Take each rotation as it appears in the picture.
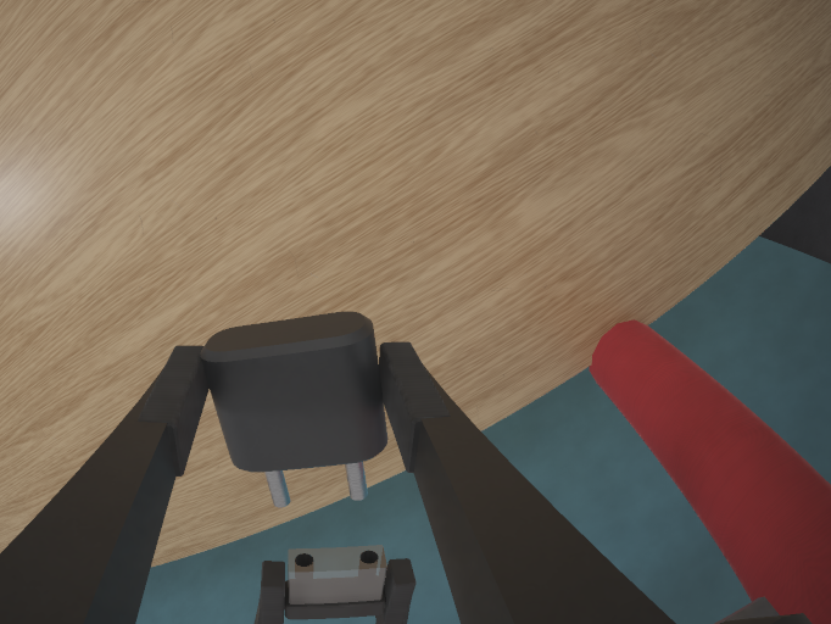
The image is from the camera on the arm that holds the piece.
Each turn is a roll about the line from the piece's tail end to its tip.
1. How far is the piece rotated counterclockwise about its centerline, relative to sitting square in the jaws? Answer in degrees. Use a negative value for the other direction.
-5.6
